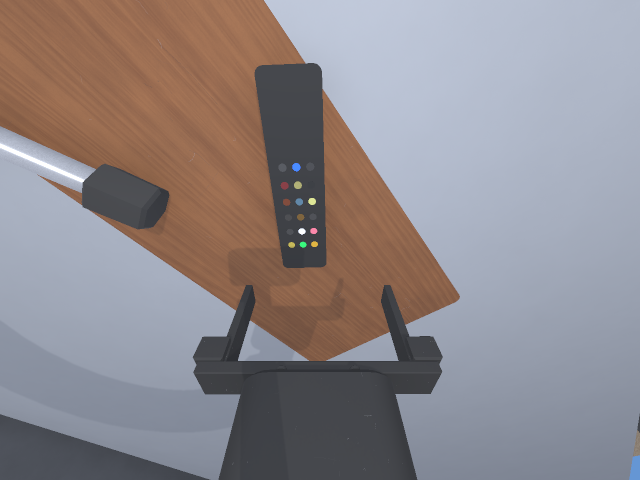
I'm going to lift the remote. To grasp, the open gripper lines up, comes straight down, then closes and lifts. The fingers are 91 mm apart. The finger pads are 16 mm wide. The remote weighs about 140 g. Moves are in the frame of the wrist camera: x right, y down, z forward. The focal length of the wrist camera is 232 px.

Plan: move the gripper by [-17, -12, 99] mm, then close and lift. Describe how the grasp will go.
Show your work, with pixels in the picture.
Open fingertips: [264, 262] and [344, 262]
Their height above the table: 13 mm
Way in: clear.
The fingers overlap it by 7 mm from their tips.
Width at the pads: 47 mm
Once gripped, the pads press on it head-on.
Weight: about 140 g
Center of mass: [299, 185], 87 mm horizontally from the middle of where it's gripped
The pads can hold that.
Answer: It's held firmly, and lifts cleanly.
